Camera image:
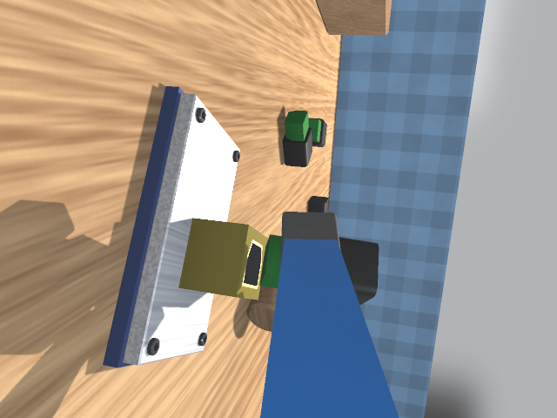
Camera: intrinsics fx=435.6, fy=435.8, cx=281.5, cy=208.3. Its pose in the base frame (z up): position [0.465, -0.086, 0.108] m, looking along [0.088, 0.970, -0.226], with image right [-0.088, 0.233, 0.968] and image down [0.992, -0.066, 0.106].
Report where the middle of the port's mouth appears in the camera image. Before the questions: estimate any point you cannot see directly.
(253,264)

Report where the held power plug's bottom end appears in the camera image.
(264,259)

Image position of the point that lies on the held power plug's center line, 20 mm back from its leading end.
(320,268)

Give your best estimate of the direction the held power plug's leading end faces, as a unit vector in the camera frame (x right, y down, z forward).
[-0.98, -0.17, -0.08]

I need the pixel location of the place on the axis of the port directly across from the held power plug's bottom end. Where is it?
(273,267)

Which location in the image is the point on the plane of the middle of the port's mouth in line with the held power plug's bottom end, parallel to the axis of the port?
(244,256)

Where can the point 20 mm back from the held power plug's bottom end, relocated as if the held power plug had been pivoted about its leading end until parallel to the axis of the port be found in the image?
(321,267)

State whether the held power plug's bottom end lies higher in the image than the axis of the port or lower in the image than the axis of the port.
Higher

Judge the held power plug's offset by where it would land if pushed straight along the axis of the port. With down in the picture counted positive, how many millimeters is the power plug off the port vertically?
-2.5 mm

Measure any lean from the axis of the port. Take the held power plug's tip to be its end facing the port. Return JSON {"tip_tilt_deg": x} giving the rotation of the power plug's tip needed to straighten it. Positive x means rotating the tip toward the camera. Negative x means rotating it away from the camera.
{"tip_tilt_deg": -18}

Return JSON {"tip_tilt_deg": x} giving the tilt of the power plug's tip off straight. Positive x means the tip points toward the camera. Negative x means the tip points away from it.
{"tip_tilt_deg": 18}

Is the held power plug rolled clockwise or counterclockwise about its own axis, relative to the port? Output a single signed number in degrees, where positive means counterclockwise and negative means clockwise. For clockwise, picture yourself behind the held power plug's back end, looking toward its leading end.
-12

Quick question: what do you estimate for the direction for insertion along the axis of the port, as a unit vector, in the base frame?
[0.00, 0.00, -1.00]

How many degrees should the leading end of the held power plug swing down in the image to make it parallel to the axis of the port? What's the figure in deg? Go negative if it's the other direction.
+1

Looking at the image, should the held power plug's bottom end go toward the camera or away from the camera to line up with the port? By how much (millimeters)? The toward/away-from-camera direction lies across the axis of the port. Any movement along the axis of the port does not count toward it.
Away, 14.1 mm

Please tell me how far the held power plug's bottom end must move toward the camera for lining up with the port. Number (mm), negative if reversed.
-14.1

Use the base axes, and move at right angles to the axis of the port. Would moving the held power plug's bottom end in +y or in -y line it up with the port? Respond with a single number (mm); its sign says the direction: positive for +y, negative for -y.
+13.2

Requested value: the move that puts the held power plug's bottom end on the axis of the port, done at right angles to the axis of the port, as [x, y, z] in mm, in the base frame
[5.5, 13.2, 0.0]
